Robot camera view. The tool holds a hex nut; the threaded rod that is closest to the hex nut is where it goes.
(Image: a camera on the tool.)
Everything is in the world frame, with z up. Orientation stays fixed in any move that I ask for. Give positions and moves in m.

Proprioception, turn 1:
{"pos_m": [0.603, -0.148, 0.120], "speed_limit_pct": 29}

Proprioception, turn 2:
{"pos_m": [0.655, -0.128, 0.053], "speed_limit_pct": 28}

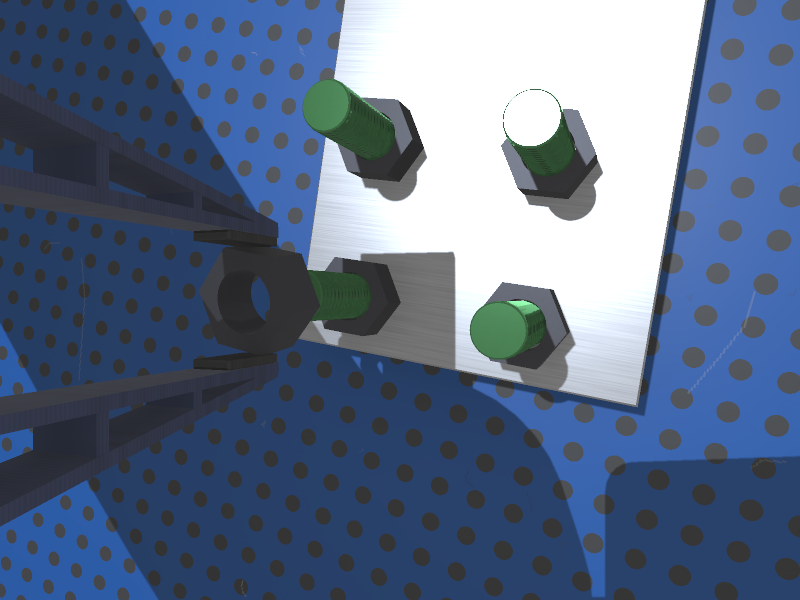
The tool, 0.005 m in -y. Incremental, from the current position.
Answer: [0.000, -0.005, 0.000]

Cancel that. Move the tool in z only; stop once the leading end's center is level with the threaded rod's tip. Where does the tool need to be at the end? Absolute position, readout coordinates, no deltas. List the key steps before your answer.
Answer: Now at [0.655, -0.128, 0.053]
Move by [0.000, 0.000, -0.010]
x: 0.655 + 0.000 = 0.655
y: -0.128 + 0.000 = -0.128
z: 0.053 - 0.010 = 0.043
=> [0.655, -0.128, 0.043]
